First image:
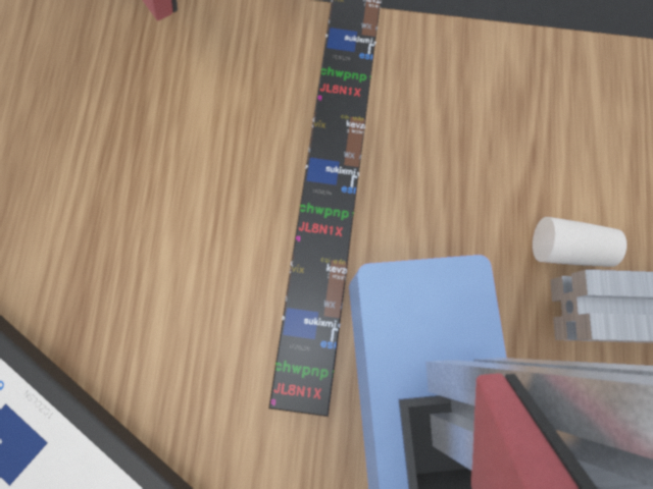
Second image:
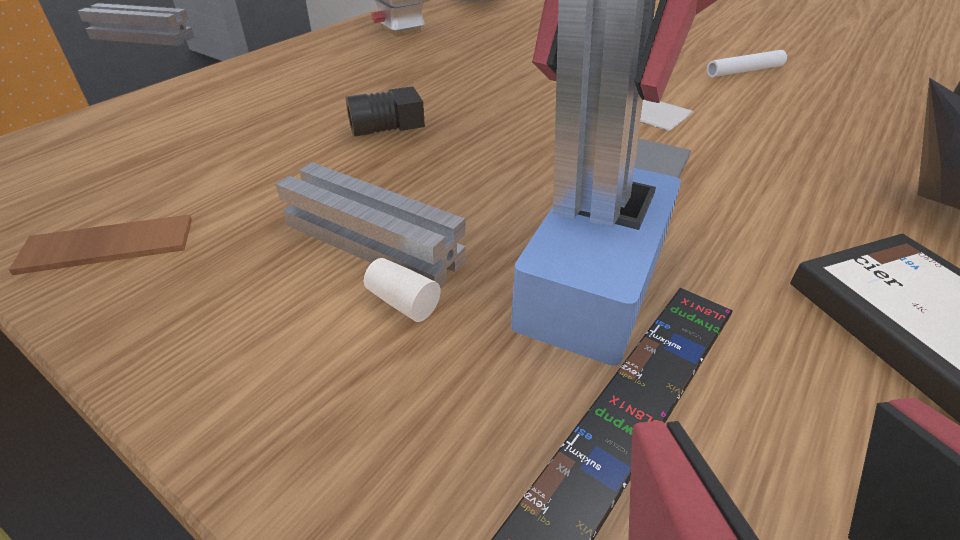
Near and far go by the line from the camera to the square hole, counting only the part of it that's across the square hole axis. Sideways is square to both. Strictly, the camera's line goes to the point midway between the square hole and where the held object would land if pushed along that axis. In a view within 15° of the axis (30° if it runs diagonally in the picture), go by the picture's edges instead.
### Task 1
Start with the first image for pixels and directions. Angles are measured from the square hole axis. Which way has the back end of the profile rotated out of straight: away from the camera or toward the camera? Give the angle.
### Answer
Away from the camera, 4°
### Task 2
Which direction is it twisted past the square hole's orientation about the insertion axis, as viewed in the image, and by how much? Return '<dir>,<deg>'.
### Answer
clockwise,3
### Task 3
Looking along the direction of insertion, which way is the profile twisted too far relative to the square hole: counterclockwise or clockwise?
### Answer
clockwise
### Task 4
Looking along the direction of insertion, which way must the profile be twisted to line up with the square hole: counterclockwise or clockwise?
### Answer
counterclockwise
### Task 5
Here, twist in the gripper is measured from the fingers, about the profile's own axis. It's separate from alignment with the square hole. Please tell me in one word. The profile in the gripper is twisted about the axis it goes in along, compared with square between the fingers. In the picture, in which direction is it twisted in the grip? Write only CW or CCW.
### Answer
CW
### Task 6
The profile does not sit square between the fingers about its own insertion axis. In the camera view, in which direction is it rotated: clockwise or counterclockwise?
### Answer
Clockwise
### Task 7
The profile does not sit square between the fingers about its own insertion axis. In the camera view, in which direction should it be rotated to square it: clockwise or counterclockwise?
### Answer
Counterclockwise
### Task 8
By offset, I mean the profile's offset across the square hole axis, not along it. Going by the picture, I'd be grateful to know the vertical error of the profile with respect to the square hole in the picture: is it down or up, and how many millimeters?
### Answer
Up, 11.5 mm
